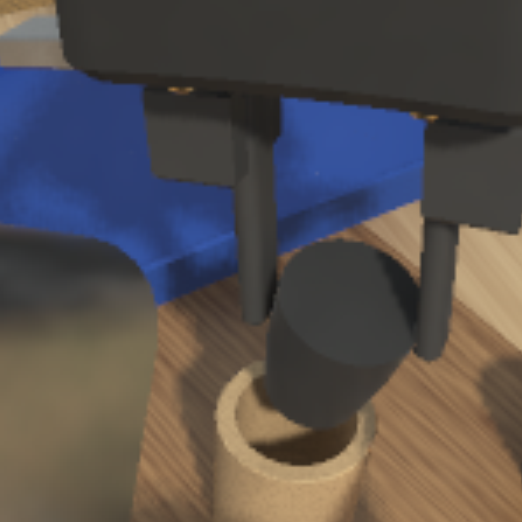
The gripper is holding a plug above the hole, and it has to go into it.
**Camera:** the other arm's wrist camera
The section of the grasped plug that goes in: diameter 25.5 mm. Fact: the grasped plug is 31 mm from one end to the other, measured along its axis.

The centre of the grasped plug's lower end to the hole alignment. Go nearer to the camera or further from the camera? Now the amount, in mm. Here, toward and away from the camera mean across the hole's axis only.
4.1 mm nearer
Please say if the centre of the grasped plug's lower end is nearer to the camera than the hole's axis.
no
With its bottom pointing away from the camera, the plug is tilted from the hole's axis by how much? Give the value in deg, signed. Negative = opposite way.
10
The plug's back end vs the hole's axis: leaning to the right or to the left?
right
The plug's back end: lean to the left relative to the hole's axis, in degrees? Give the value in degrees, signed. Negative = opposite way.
-8
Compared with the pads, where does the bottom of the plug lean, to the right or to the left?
left
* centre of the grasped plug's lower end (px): (313, 383)
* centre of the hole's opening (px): (297, 415)
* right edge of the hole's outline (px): (358, 424)
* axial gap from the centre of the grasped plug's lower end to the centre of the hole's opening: 5.9 mm
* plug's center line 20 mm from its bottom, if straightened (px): (324, 315)
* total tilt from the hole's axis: 13 deg
